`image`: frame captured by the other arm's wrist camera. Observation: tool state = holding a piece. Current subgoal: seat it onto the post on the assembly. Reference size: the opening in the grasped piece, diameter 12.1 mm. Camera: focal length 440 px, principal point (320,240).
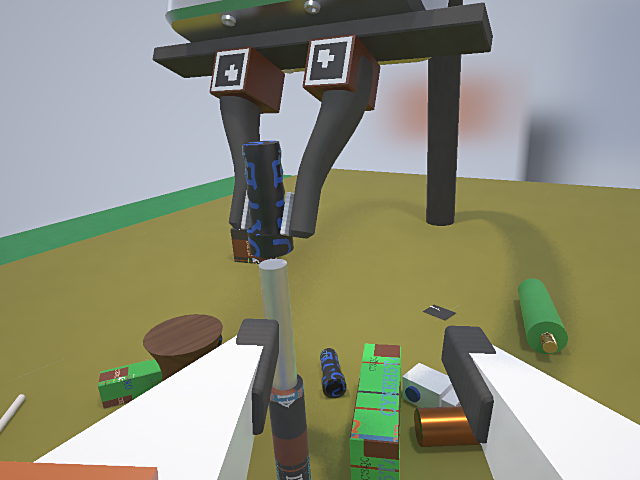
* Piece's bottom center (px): (271,250)
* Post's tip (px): (272,264)
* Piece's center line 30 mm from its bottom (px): (263,169)
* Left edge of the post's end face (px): (258,265)
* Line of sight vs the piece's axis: 70 degrees
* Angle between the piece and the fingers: 24 degrees
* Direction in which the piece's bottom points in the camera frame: [0.06, 0.94, 0.33]
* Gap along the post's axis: 0.9 cm
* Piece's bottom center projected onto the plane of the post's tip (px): (274,271)
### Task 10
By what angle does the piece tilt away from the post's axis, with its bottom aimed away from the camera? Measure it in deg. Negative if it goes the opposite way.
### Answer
0
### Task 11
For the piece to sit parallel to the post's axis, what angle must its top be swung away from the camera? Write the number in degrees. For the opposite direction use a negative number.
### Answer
0
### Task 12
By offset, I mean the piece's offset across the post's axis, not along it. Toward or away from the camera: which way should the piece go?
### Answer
Away from the camera
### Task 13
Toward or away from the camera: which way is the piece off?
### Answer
Toward the camera
